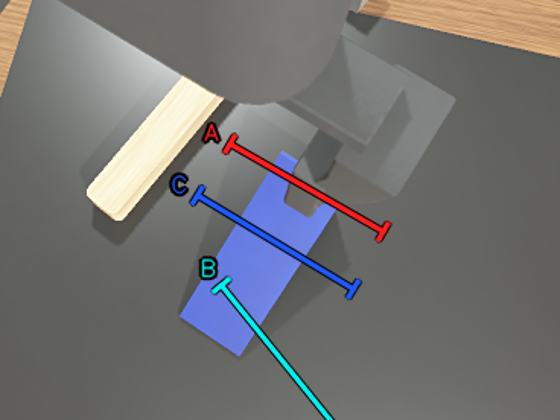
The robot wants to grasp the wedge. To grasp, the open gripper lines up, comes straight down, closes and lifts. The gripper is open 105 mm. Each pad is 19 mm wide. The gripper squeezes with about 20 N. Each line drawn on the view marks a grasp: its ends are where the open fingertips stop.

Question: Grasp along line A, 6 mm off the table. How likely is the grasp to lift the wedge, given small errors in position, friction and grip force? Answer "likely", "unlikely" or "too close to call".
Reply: likely
